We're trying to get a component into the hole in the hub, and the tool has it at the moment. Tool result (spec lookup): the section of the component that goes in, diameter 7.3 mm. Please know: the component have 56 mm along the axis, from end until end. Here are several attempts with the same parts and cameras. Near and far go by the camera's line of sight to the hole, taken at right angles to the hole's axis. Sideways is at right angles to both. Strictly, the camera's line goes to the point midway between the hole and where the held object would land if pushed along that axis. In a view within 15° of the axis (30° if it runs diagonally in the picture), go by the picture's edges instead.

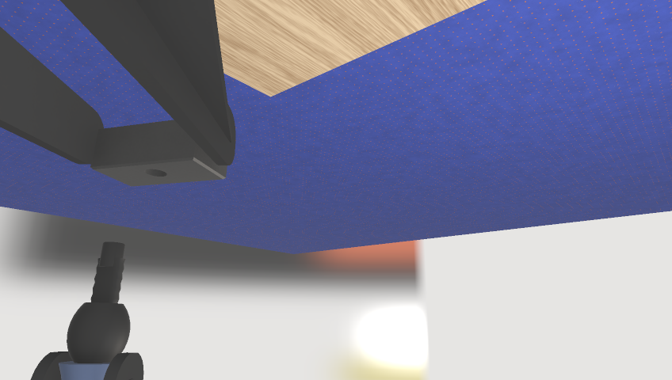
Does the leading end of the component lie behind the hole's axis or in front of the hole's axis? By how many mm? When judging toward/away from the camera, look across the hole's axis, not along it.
Behind, 9 mm
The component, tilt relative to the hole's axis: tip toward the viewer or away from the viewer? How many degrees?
Toward, 0.6°
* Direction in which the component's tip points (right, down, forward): [0.02, -0.96, 0.30]

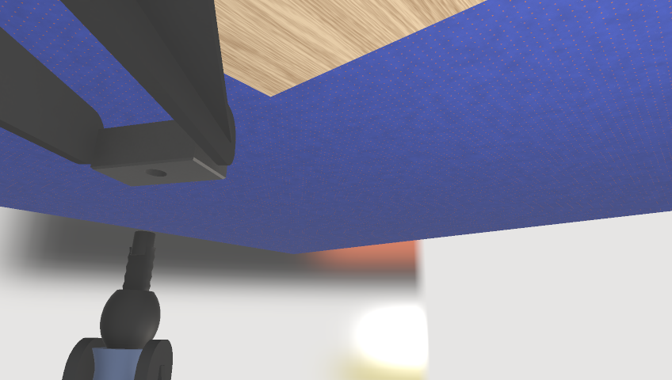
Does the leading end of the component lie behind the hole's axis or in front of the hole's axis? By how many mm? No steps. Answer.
Behind, 6 mm
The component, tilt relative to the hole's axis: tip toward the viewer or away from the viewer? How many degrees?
0.0°
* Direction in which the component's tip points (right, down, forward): [0.03, -0.95, 0.31]
